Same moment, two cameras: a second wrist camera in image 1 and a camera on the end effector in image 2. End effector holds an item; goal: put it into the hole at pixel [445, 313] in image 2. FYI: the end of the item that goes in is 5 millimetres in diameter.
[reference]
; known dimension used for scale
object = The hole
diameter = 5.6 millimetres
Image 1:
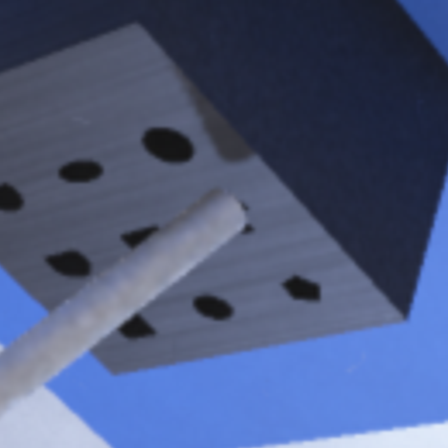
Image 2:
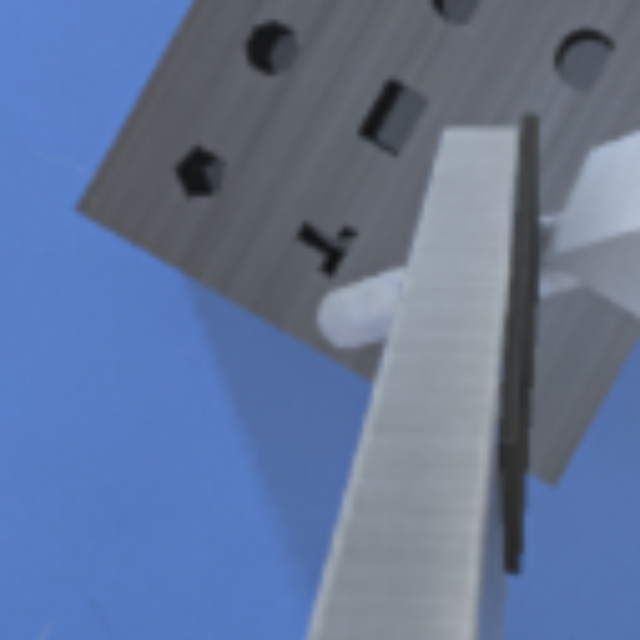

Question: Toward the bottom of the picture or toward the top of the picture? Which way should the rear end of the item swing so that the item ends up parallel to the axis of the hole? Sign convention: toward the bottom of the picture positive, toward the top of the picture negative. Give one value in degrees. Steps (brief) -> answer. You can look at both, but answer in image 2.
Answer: Leading end at (345, 318)
50 mm back along its center line: (606, 238)
If it were straight, that would be at (241, 358)
The difference has a component of 117.5 px toward the top of the picture
At about 16.14 px/mm, that's 117.5 / 16.14 = 7.3 mm
Its rear end leans asin(7.3 / 50) = 8° that way, so its leading end points toward the bottom of the picture
So: +8
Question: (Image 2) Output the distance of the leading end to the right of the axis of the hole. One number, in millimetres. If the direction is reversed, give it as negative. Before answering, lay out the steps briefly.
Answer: Leading end at (345, 318), hole at (445, 313)
Gap along the axis ≈ 3.7 mm
Pushed straight in, it lands at (350, 316)
Its miss has a component of 94.4 px to the left
Scale that way ≈ 11.78 px/mm
Offset = 94.4 / 11.78 = 8.0 mm
So: -8.0
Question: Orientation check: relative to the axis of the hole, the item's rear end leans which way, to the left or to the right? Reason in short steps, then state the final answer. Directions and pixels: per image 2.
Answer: Leading end at (345, 318)
50 mm back along its center line: (606, 238)
If it were straight, that would be at (241, 358)
The difference has a component of 355.9 px to the right
At about 15.98 px/mm, that's 355.9 / 15.98 = 22.3 mm
Its rear end leans asin(22.3 / 50) = 26° that way, so its leading end points to the left
So: right
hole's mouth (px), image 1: (168, 145)
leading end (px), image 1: (230, 206)
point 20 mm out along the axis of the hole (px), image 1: (107, 299)
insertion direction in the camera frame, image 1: [0.36, -0.75, 0.55]
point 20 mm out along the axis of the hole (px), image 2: (423, 325)
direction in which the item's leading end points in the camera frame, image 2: [-0.39, 0.22, 0.89]
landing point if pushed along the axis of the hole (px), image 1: (239, 179)
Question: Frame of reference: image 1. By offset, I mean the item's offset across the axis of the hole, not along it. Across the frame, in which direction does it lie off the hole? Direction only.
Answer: right
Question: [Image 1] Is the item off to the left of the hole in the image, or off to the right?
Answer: It's off to the right.
